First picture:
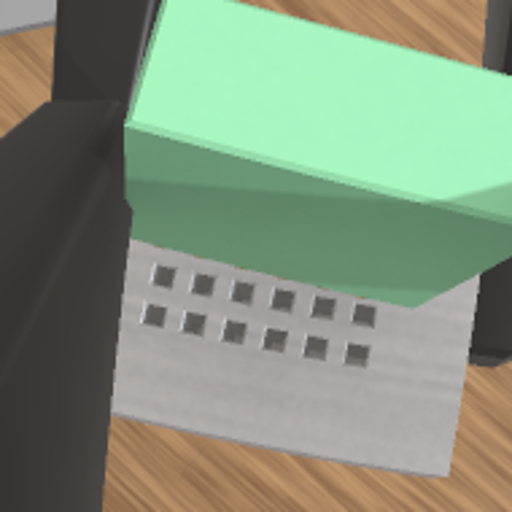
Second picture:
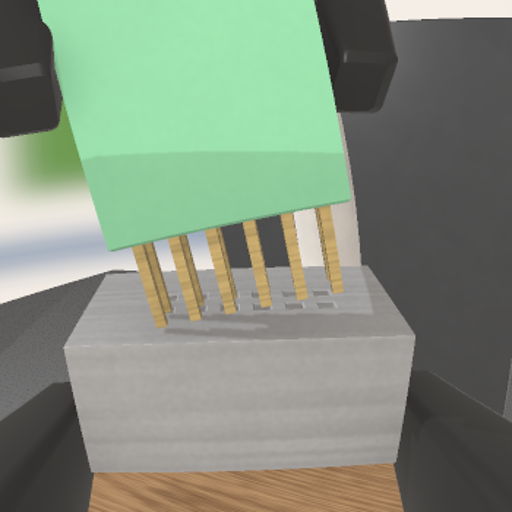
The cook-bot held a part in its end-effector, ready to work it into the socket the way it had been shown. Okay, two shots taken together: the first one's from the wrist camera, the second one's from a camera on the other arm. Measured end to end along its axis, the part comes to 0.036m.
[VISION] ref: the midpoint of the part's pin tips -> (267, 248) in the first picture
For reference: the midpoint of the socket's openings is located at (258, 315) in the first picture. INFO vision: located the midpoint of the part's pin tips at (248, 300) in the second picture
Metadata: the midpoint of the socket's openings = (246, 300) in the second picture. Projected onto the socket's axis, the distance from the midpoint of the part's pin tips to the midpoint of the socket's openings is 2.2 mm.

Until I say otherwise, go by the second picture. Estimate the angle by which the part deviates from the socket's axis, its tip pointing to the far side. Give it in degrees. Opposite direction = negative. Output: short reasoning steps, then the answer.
If it were straight, the part would be seen about 67° from end-on
It's seen about 67° from end-on
Its back end leans 67 - 67 = 0°
Answer: 0
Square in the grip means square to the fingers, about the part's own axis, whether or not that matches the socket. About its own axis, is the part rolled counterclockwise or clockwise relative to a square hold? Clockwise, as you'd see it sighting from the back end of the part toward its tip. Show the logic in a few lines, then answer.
Across its tip, its midline runs from (159, 318) to (340, 283)
Square in the fingers, that would run from (159, 327) to (334, 276)
So it's rolled about 13° clockwise
Answer: clockwise
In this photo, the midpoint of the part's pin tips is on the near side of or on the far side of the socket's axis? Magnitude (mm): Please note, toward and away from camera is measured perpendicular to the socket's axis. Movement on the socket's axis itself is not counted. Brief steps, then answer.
Tip at (248, 300), socket at (246, 300)
Gap along the axis ≈ 2.2 mm
Pushed straight in, it lands at (249, 320)
Its miss has a component of 20.6 px to the near side
Scale that way ≈ 3.8 px/mm
Offset = 20.6 / 3.8 = 5.4 mm
Answer: near side, 5.4 mm
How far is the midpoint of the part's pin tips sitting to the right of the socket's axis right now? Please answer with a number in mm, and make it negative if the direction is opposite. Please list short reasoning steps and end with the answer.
Tip at (248, 300), socket at (246, 300)
Gap along the axis ≈ 2.2 mm
Pushed straight in, it lands at (249, 320)
Its miss has a component of 2.7 px right
Scale that way ≈ 9.42 px/mm
Offset = 2.7 / 9.42 = 0.3 mm
Answer: 0.3
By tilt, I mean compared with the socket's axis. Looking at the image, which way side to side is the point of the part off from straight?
Right
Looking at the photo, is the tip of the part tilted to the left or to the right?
To the right.
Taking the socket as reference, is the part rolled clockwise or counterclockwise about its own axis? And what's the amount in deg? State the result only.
clockwise, 1 degree
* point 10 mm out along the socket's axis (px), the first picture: (249, 293)
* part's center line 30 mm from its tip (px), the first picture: (337, 143)
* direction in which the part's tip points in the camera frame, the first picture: [-0.17, 0.38, 0.91]
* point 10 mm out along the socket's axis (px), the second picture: (243, 212)
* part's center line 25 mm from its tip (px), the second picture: (189, 48)
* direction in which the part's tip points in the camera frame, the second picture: [0.21, 0.86, 0.46]
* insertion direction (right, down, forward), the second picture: [0.03, 0.88, 0.47]
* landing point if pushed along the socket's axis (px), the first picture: (268, 254)
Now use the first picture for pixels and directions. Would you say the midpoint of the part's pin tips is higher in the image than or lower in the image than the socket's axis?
higher
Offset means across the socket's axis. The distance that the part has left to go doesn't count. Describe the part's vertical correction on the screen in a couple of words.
Move it down
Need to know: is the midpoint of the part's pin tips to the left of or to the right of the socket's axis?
right
